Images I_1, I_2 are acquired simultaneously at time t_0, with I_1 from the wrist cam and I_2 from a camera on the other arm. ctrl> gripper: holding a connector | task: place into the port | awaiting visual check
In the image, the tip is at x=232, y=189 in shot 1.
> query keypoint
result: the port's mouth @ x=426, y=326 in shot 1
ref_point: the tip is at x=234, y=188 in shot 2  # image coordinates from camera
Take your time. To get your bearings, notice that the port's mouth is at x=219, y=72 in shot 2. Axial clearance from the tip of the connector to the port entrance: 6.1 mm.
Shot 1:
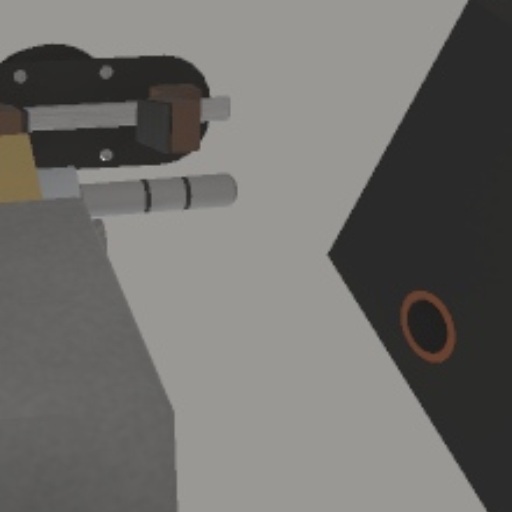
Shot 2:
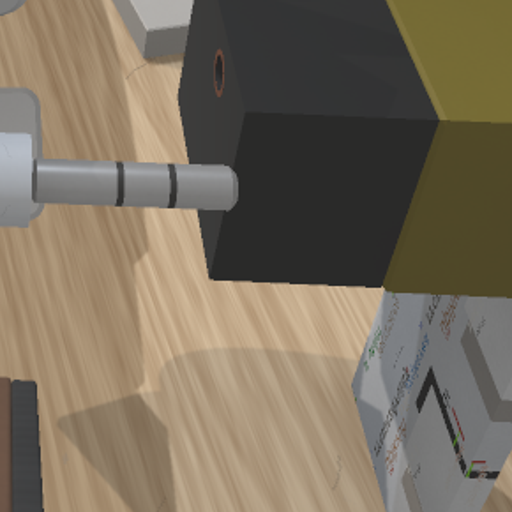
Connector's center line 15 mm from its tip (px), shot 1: x=154, y=195
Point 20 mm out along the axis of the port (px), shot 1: x=269, y=340
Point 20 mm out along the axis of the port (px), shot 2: x=110, y=68
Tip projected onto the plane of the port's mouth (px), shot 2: x=276, y=190
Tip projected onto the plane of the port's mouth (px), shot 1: x=263, y=186
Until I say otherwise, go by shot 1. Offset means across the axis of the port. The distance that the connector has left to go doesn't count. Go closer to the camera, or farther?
Closer.
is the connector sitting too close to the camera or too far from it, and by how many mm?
too far from the camera, 37 mm
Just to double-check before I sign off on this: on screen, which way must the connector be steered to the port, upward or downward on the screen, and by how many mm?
Downward, 23 mm
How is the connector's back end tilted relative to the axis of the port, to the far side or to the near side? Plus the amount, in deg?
1° to the far side
